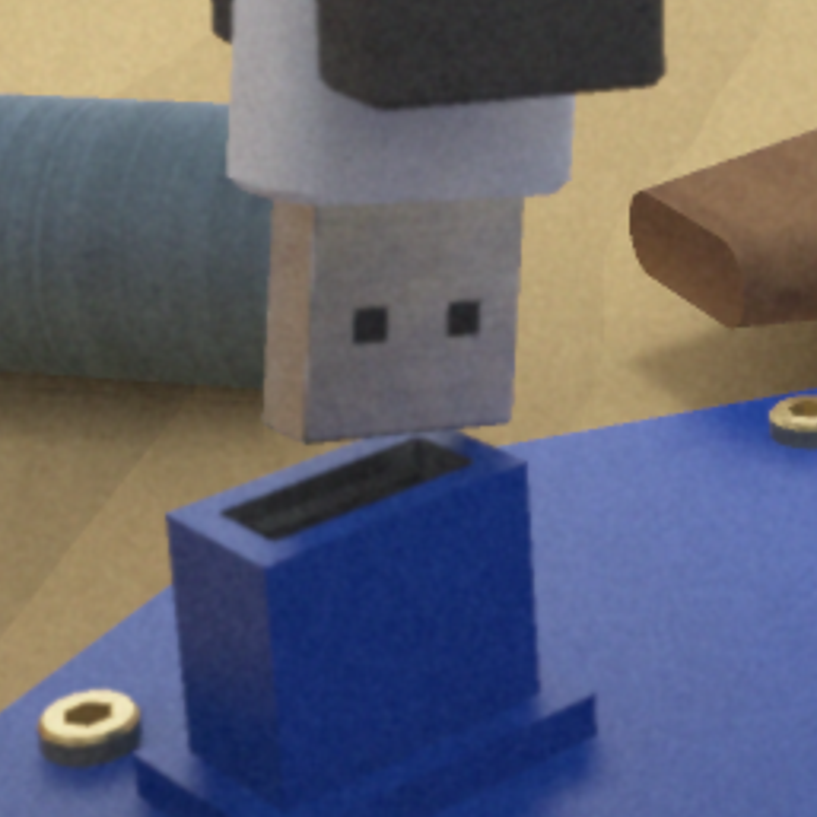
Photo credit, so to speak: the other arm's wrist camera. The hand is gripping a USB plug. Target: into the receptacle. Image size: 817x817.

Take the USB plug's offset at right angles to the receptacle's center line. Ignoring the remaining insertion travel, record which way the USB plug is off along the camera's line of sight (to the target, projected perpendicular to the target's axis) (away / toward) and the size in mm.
Away, 2.7 mm

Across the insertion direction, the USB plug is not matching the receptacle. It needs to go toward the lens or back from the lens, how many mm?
Toward the lens, 2.7 mm.

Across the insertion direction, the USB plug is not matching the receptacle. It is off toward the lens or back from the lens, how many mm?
Back from the lens, 2.7 mm.

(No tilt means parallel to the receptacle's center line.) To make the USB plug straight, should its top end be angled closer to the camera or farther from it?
It should be angled closer to the camera.

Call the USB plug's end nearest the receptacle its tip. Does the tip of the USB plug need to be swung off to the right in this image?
Yes.

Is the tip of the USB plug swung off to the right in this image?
No.

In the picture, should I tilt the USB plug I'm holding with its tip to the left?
No

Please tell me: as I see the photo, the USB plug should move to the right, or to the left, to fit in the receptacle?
To the left

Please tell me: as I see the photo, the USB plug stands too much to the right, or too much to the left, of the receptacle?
Too much to the right
